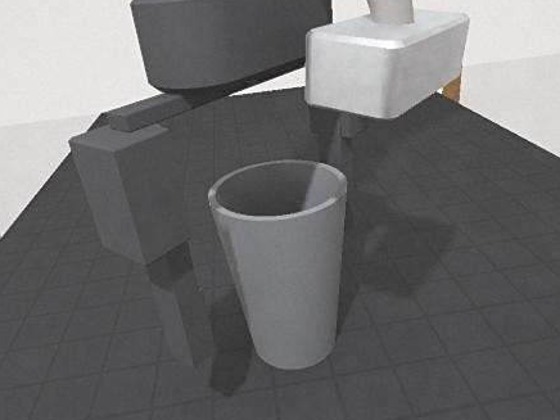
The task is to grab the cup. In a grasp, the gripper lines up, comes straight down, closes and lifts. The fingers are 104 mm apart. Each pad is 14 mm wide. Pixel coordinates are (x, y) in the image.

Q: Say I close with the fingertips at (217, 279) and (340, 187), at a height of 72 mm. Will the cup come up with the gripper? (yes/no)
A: yes
